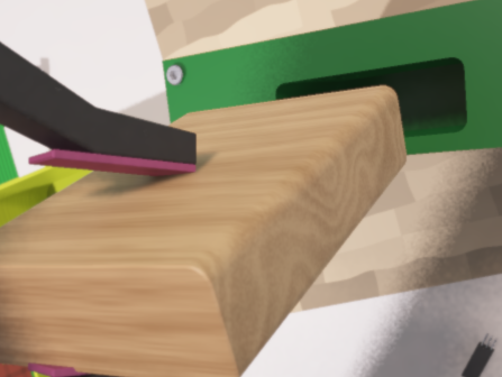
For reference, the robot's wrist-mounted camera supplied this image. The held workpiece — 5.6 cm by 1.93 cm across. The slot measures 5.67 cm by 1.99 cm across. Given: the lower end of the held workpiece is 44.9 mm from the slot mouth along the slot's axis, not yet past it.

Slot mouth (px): (364, 106)
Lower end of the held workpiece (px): (287, 139)
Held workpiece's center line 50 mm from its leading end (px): (178, 230)
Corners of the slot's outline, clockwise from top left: (274, 84), (463, 55), (468, 131), (281, 149)
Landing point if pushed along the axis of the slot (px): (357, 126)
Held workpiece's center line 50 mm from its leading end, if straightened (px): (162, 161)
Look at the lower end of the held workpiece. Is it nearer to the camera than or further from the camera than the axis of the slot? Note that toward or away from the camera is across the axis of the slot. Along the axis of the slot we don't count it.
Further
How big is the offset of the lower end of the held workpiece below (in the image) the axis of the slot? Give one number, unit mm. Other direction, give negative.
5.4
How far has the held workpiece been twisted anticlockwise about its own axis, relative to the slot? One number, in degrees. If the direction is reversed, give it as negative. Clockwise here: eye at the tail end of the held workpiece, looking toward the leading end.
0
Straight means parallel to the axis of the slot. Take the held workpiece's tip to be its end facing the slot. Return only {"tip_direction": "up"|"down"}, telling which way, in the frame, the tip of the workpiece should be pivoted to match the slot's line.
{"tip_direction": "down"}
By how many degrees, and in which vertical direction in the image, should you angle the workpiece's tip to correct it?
15° down
